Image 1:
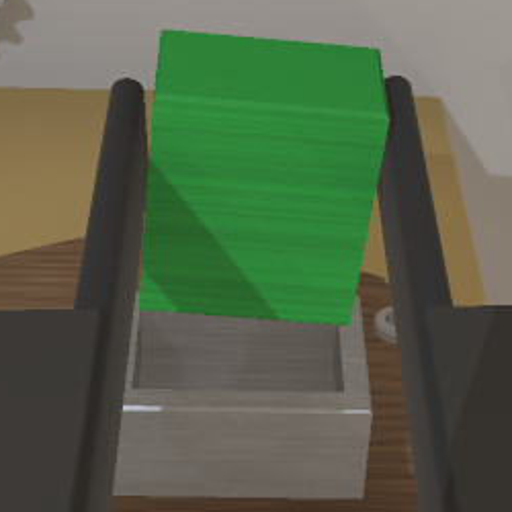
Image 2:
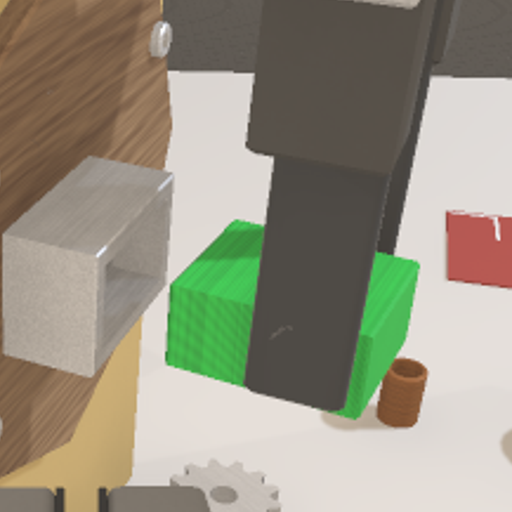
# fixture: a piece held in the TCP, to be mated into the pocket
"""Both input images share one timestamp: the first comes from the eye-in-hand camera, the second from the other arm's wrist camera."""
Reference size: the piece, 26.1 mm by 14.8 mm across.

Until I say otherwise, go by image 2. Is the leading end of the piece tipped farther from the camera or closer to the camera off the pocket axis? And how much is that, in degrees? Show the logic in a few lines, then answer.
If it were straight, the piece would be seen about 75° from end-on
It's seen about 71° from end-on
Its tail end leans 75 - 71 = 4° closer to the camera, so its leading end points farther from the camera
Final answer: 4 deg farther
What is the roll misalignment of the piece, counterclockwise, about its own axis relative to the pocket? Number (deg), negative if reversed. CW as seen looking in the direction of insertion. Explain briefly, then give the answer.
Across its leading end, its midline runs from (196, 324) to (202, 252)
Matched to the pocket, that would run from (196, 324) to (202, 252)
So it's rolled about 0°
Final answer: 0
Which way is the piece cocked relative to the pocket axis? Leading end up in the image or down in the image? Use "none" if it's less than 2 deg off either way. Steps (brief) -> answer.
Leading end at (199, 289)
30 mm back along its center line: (377, 335)
If it were straight, that would be at (380, 332)
The difference has a component of 4.2 px down in the image
At about 6.44 px/mm, that's 4.2 / 6.44 = 0.7 mm
Its tail end leans asin(0.7 / 30) = 1° that way, so its leading end points up in the image
Final answer: none
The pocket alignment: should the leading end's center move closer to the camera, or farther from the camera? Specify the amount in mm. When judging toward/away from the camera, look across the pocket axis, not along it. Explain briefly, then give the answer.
Image 2: leading end at (199, 289), pocket at (135, 272)
Image 1: leading end at (244, 281), pocket at (238, 347)
Let g be the gap along the axis, d the offset away from image 2's camera, and s the offset downward in image 2
s ≈ 0.3 mm
In image 2 it looks 10.9 mm out along the axis: 0.95 g + 0.3 d = 10.9
In image 1 it looks 0.5 mm across the axis (right is positive): -0.87 d + 0.5 s = 0.5
Solving: g = 11.6 mm, d = -0.4 mm
Final answer: 0.4 mm farther
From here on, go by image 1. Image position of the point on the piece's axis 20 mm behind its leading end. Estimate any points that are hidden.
(260, 155)
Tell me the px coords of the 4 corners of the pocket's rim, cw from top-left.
(140, 306), (337, 309), (344, 392), (131, 388)
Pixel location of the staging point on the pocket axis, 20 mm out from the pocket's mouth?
(242, 229)
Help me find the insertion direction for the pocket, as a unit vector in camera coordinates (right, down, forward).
[-0.03, 0.82, 0.57]
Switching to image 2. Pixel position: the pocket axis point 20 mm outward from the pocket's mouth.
(249, 299)
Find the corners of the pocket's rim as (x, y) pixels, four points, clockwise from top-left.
(167, 198), (161, 278), (101, 351), (105, 266)
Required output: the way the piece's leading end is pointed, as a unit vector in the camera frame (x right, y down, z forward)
[-0.87, -0.27, 0.41]
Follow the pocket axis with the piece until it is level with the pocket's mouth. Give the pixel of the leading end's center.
(134, 273)
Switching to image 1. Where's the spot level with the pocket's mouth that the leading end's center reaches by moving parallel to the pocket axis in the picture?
(242, 347)
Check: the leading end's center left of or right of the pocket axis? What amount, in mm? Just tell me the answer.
0.5 mm right
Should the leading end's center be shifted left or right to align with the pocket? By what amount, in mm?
0.5 mm left
